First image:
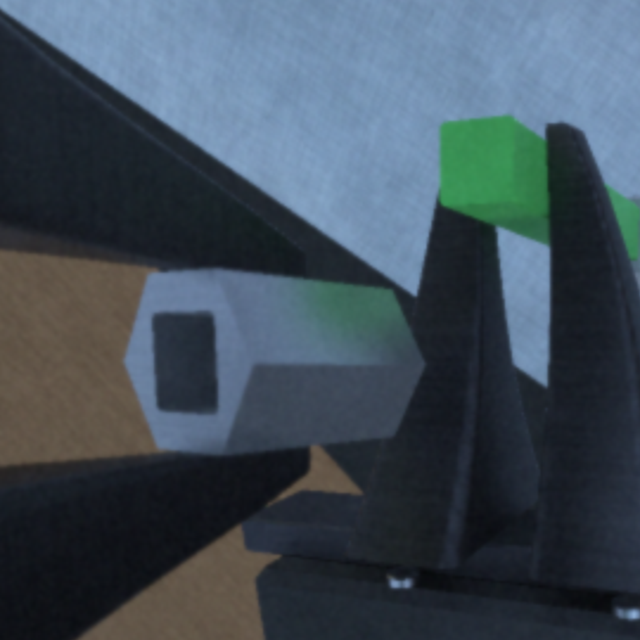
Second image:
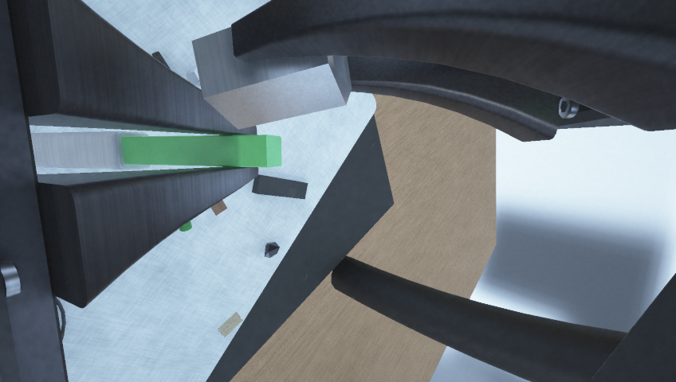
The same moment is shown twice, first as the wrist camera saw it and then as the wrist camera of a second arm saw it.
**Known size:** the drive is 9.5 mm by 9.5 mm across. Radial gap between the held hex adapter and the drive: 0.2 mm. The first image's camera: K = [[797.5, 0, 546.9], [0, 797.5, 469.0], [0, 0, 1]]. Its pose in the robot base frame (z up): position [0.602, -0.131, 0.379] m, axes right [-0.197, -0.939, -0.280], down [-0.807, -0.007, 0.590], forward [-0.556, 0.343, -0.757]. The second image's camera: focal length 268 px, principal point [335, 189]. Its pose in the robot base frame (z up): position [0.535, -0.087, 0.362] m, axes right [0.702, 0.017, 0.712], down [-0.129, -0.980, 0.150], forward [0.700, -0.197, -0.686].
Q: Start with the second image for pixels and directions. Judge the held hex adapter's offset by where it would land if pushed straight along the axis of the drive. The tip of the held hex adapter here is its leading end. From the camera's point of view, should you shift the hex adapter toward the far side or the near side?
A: The far side
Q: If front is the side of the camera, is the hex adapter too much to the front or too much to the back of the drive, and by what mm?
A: Too much to the front, 22 mm.
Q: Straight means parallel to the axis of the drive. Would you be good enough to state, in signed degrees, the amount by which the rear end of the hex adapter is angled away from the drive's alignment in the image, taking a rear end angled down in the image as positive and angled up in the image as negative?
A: -9.8°
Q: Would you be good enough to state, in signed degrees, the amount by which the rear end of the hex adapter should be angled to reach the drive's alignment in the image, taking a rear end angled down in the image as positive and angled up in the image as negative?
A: +9.8°
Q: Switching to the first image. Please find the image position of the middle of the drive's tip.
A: [476, 161]
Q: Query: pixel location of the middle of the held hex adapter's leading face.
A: [363, 363]
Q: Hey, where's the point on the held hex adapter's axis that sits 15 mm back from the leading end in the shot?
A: [264, 363]
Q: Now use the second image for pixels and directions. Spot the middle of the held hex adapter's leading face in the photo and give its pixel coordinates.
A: [227, 82]
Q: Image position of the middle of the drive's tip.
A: [274, 151]
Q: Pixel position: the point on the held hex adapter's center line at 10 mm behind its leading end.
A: [269, 70]
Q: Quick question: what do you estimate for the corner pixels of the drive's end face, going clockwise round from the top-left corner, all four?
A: [266, 134], [281, 136], [281, 166], [267, 167]
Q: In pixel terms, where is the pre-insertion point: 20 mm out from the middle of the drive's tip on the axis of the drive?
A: [337, 151]
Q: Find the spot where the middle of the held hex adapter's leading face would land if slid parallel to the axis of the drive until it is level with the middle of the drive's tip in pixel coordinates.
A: [220, 82]
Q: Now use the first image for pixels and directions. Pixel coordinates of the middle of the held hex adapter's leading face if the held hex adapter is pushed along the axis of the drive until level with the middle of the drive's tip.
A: [372, 363]
